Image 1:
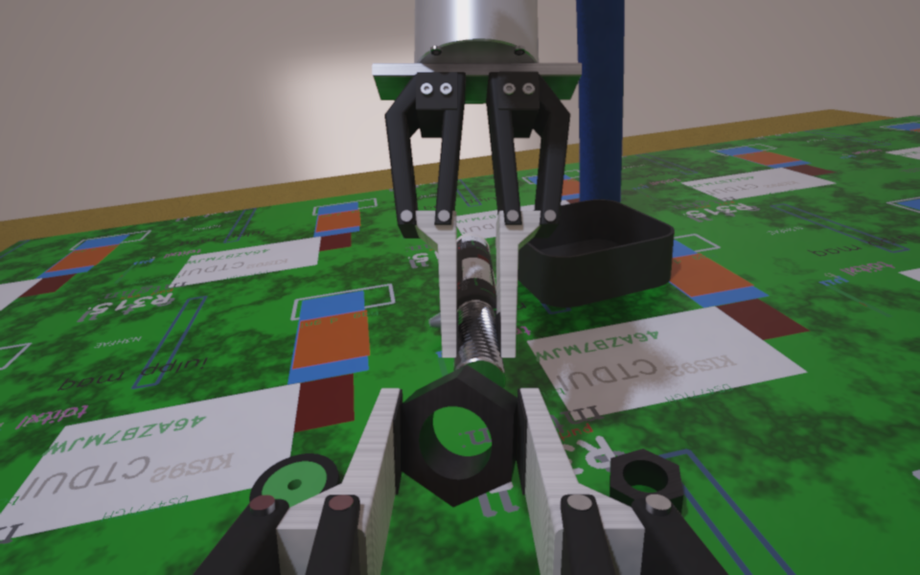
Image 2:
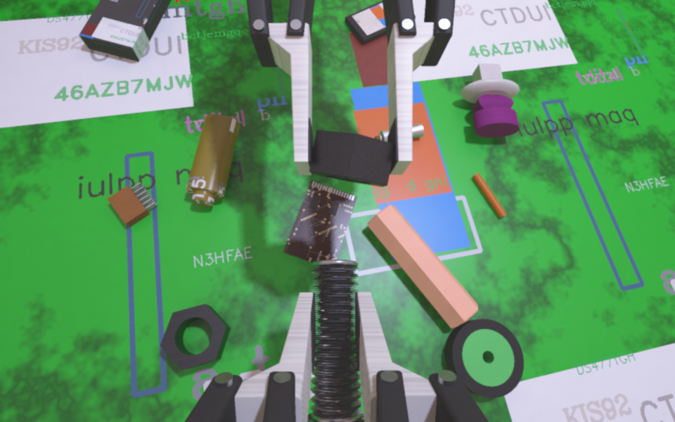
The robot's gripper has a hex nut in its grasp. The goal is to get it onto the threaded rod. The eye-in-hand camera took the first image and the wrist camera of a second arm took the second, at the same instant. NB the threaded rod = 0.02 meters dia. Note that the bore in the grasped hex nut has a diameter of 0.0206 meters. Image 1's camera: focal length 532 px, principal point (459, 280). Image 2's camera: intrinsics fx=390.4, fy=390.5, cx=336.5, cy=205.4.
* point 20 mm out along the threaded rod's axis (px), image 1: (481, 412)
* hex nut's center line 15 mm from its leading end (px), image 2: (354, 145)
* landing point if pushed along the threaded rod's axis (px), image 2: (349, 260)
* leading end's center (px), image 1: (465, 423)
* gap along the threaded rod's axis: 3.43 cm
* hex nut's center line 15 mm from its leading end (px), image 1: (456, 440)
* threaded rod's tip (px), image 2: (335, 262)
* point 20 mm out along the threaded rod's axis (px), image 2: (334, 215)
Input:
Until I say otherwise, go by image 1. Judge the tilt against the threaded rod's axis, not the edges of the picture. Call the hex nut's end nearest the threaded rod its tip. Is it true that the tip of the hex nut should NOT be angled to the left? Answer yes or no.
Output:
no
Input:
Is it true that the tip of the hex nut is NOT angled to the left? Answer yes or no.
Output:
yes
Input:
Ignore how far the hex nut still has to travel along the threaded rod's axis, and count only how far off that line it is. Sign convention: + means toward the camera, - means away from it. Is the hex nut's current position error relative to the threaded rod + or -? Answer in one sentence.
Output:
The error is +.
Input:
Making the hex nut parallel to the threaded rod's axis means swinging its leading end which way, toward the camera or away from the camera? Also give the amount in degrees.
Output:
toward, 16.9°
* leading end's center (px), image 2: (347, 179)
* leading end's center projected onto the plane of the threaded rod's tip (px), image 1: (464, 368)
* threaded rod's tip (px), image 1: (479, 381)
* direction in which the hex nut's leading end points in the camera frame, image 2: [-0.18, 0.98, 0.03]
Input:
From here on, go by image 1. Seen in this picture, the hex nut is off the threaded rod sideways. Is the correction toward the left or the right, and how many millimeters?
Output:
Toward the right, 5.4 mm
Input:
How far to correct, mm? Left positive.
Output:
-5.4 mm
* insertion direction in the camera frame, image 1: [0.00, -0.34, 0.94]
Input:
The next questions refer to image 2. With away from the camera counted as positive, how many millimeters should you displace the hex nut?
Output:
5.6 mm
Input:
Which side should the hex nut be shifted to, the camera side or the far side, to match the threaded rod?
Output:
The far side, 5.6 mm.
